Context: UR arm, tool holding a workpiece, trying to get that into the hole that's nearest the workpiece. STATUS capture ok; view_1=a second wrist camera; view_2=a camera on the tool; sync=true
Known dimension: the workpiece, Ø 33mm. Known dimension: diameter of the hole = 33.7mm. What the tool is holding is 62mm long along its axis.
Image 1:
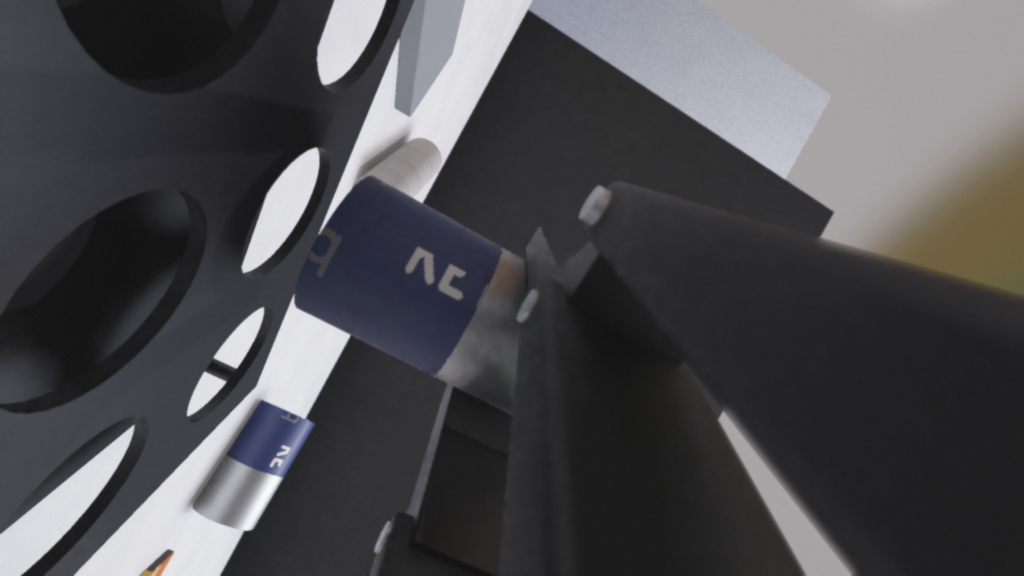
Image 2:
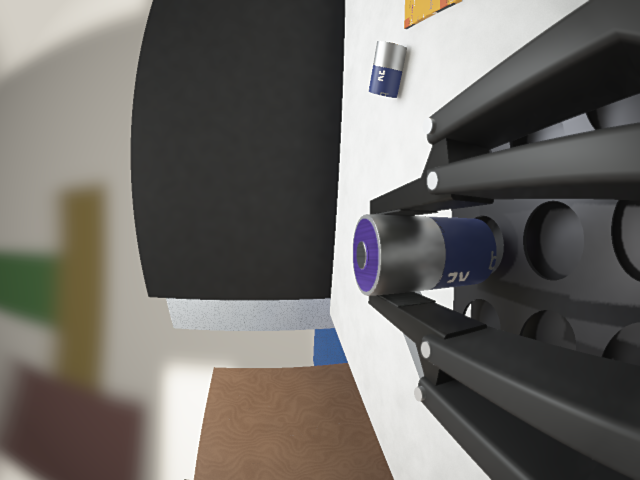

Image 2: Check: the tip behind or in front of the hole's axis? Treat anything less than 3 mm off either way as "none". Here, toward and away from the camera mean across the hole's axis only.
In front
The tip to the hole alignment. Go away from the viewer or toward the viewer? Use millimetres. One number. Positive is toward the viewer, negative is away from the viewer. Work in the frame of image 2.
-7
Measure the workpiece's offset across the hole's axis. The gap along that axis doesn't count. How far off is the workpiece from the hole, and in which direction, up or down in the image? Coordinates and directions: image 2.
3 mm down
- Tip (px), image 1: [336, 241]
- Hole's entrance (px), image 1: [290, 214]
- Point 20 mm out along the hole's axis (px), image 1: [370, 256]
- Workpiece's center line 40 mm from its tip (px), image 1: [496, 326]
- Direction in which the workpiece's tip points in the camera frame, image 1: [-0.87, -0.47, -0.16]
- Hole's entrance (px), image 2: [481, 245]
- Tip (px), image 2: [473, 251]
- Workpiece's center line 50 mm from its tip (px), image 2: [388, 254]
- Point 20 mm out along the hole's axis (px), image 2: [456, 246]
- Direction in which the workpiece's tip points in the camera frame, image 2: [0.99, 0.00, 0.16]
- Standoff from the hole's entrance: 13 mm
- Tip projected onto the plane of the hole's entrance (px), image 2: [490, 250]
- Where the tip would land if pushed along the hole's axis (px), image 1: [278, 210]
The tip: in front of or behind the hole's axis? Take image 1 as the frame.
In front
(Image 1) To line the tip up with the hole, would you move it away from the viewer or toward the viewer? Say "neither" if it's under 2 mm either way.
Away
